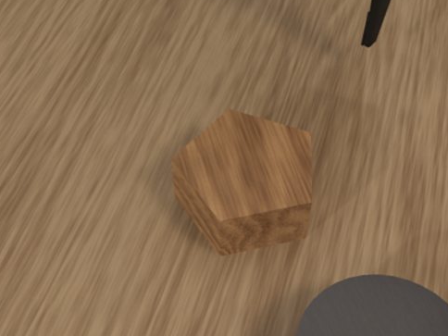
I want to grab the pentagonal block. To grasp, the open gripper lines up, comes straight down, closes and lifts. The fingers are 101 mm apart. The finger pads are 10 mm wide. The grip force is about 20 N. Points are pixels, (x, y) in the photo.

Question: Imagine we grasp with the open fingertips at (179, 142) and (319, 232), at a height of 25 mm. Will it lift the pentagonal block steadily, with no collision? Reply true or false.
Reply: true
